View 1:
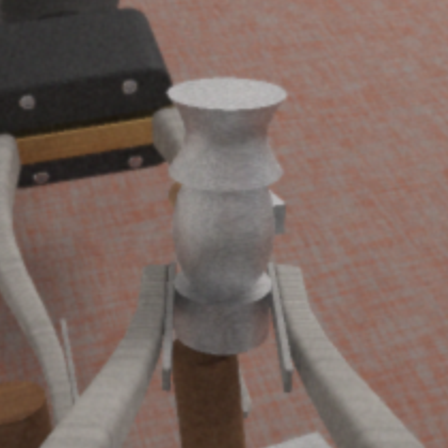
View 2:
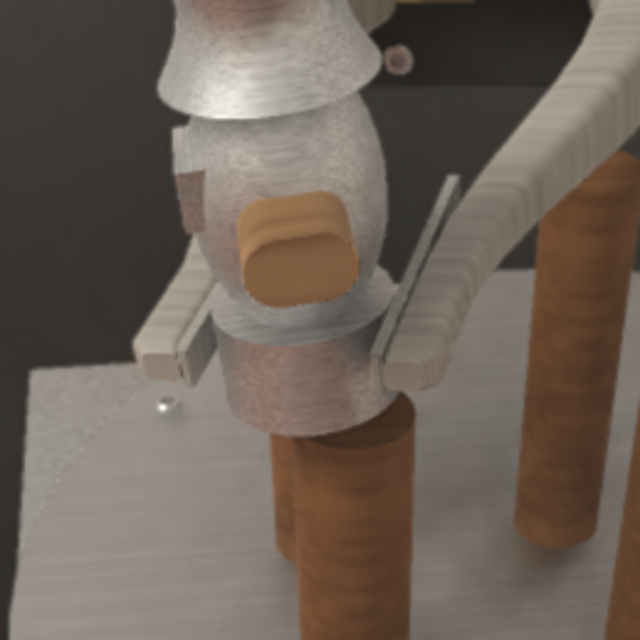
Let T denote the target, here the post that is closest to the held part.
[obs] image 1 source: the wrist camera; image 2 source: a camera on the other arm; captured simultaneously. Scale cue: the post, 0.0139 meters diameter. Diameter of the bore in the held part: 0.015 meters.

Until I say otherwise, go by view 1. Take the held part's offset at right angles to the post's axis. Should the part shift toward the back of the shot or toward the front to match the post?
Toward the front
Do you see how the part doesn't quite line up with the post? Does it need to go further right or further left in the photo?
It needs to go further left.
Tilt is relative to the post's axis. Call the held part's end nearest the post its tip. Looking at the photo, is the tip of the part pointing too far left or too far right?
It's pointing too far left.
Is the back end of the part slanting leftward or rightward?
It slants rightward.
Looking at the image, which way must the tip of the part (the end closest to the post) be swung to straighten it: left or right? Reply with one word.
right
